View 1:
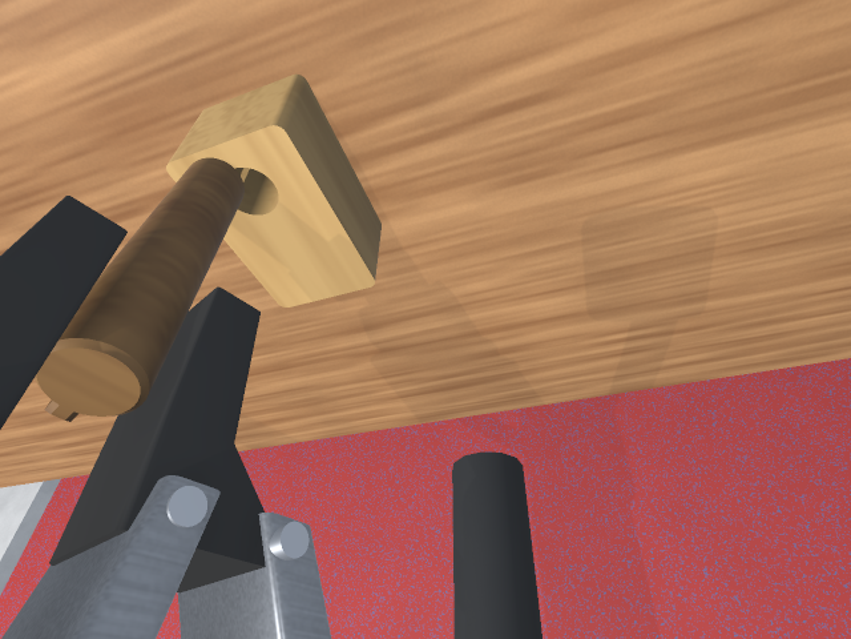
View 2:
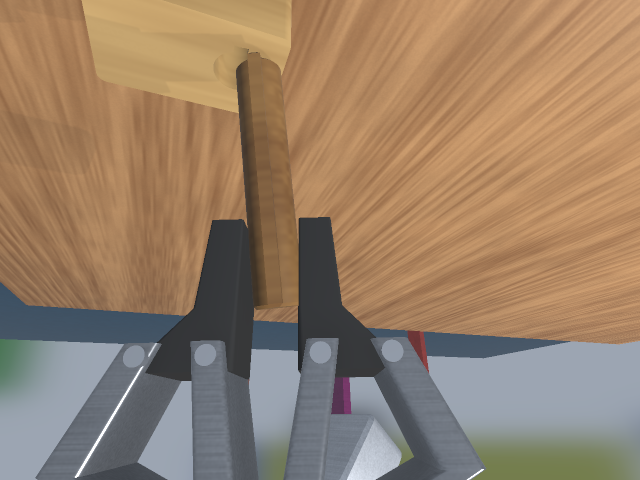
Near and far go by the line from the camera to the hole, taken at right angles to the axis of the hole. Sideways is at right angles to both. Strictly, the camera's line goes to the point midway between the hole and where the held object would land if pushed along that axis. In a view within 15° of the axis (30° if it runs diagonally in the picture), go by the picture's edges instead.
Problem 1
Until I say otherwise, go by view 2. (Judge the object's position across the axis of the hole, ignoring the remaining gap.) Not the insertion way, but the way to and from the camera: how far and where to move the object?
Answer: 4.3 mm farther from the camera
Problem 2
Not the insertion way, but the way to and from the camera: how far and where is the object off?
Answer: 4.3 mm too close to the camera
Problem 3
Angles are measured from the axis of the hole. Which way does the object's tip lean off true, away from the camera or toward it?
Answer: Toward
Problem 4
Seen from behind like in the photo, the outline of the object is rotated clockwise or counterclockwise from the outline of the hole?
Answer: counterclockwise
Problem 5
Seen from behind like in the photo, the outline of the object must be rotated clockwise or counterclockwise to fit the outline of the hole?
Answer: clockwise
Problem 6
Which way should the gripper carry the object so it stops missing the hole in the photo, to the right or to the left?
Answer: It should carry it to the left.
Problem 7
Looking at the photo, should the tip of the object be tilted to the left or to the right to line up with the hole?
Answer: To the right.
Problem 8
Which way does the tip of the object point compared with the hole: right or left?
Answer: Left
